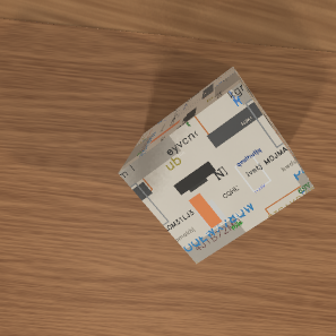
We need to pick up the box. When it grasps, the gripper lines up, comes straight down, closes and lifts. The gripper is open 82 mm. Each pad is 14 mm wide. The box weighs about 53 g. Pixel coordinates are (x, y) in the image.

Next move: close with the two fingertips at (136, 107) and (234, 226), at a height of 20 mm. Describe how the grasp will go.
It's held firmly, and lifts cleanly.
